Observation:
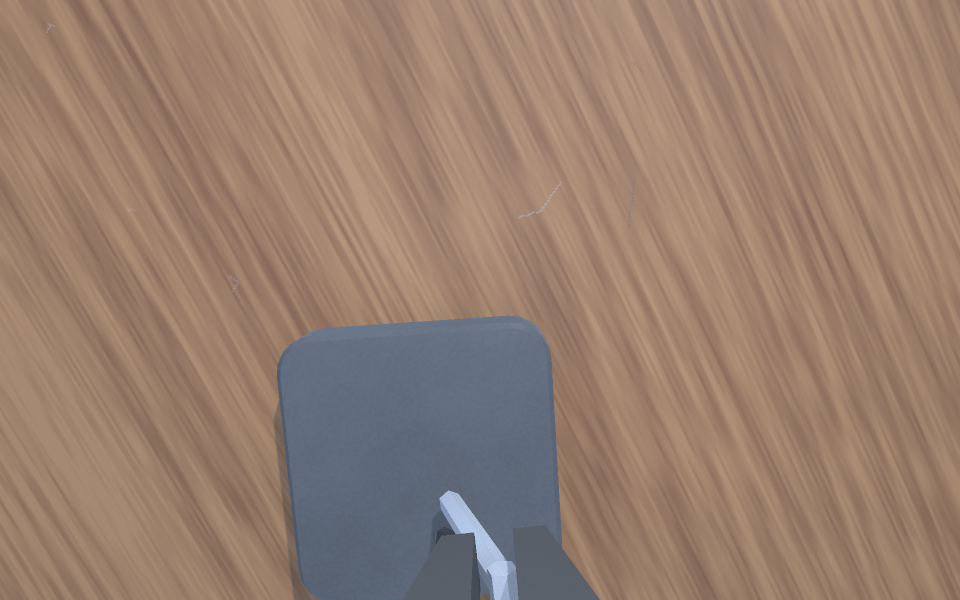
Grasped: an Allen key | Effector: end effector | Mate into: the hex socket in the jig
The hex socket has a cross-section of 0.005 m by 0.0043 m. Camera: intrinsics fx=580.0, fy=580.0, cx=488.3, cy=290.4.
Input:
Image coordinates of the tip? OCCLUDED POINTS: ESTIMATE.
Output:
[449, 500]

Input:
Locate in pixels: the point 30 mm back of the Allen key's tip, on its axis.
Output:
[497, 574]

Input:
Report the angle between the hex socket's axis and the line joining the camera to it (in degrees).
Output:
30°

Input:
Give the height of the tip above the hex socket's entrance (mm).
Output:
3.2 mm

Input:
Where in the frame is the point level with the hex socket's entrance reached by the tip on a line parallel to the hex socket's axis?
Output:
[450, 493]

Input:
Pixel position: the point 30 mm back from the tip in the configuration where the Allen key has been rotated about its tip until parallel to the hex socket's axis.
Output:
[436, 596]

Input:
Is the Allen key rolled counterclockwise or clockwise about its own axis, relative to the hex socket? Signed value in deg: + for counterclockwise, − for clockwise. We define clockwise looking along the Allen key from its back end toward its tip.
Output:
2

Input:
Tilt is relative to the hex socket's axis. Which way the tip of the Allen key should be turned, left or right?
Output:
It should be turned to the right.

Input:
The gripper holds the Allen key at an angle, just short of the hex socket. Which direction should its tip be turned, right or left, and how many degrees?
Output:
Right, 17 degrees

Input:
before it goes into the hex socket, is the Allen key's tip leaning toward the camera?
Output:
no

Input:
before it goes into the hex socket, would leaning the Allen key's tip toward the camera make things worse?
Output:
no

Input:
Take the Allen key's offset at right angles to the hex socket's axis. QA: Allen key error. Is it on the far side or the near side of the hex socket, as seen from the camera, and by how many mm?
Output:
Near side, 9.8 mm

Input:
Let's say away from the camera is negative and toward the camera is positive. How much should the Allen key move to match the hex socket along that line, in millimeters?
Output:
-9.8 mm

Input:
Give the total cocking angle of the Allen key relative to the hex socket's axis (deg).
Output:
18°
